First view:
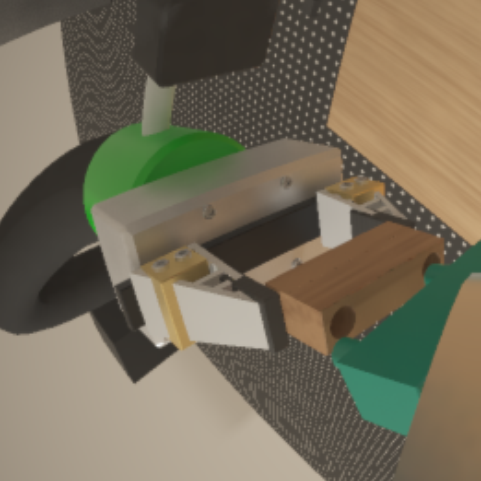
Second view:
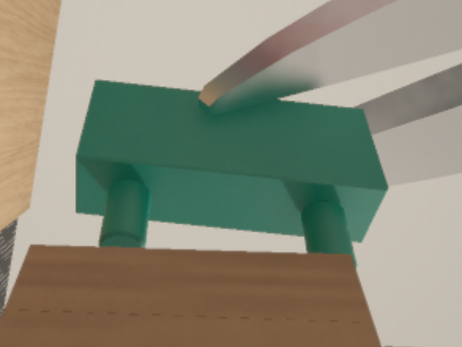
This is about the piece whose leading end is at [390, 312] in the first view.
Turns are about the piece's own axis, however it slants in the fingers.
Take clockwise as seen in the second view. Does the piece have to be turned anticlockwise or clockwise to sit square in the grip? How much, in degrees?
Anticlockwise, 6°
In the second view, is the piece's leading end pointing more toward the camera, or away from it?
Toward
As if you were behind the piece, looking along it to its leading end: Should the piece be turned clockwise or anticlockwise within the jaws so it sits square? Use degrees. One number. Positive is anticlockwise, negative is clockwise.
-6
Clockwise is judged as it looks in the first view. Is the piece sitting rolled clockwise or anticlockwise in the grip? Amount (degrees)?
Anticlockwise, 6°
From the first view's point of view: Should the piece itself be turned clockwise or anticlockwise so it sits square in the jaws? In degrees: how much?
Clockwise, 6°
